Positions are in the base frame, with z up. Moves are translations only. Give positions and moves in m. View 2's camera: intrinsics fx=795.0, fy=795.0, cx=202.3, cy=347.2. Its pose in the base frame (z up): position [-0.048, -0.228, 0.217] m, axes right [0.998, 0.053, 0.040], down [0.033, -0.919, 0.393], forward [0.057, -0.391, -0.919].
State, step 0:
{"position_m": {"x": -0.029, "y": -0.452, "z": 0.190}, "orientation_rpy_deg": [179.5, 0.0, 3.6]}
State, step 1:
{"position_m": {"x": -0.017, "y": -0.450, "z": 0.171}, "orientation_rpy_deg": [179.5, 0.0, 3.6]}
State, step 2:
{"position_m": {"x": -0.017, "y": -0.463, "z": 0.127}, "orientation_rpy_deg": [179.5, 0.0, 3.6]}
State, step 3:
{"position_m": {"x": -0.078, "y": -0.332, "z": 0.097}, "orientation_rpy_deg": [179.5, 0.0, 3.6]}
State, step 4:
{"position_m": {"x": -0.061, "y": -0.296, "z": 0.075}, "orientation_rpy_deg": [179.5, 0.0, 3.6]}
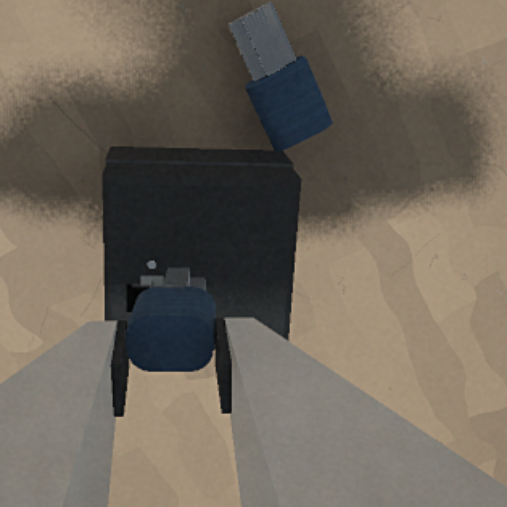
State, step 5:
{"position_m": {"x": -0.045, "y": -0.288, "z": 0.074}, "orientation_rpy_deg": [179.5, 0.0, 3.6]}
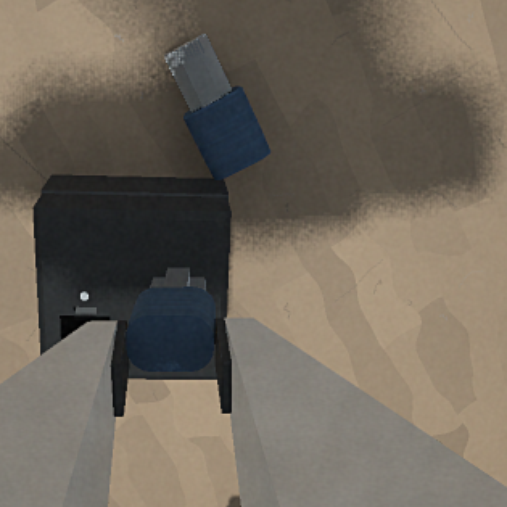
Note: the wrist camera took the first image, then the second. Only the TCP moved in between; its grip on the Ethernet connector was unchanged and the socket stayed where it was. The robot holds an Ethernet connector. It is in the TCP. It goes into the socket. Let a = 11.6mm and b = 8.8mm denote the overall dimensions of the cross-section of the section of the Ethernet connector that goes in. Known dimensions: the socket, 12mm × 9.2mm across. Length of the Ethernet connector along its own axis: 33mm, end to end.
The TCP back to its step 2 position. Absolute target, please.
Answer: {"x": -0.017, "y": -0.463, "z": 0.127}
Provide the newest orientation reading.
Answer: [179.5, 0.0, 3.6]
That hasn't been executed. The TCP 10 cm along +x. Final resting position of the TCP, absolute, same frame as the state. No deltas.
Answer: {"x": 0.055, "y": -0.288, "z": 0.074}
